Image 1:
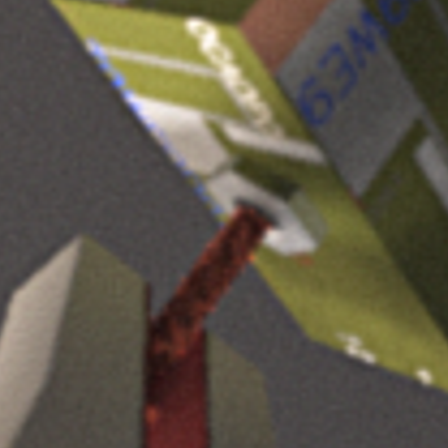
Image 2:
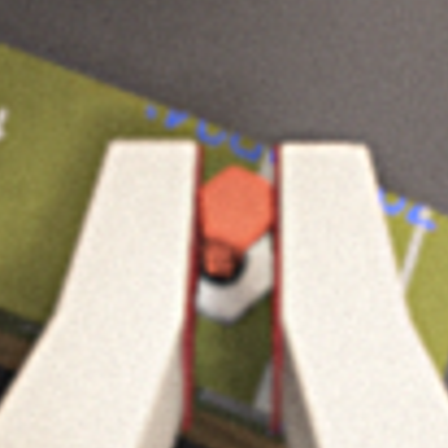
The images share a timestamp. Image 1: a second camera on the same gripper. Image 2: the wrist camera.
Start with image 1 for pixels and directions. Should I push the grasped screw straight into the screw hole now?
Yes. It's lined up and straight, so slide it straight in.
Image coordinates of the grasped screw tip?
(254, 218)
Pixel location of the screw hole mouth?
(257, 217)
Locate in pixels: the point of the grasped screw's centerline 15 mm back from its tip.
(161, 344)
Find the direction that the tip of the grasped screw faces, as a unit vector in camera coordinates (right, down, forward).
[0.58, -0.74, 0.34]
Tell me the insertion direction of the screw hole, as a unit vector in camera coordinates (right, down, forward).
[0.58, -0.74, 0.34]
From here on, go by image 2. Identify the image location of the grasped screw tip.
(221, 255)
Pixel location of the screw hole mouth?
(220, 259)
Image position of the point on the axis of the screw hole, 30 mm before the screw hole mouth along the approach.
(244, 194)
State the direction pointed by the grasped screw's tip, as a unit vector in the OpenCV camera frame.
[-0.09, 0.35, 0.93]
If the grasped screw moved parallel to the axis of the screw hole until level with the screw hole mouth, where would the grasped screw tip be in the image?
(221, 256)
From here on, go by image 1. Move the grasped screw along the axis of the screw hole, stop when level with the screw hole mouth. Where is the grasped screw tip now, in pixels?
(255, 217)
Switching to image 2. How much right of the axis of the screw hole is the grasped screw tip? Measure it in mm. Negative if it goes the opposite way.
0.0
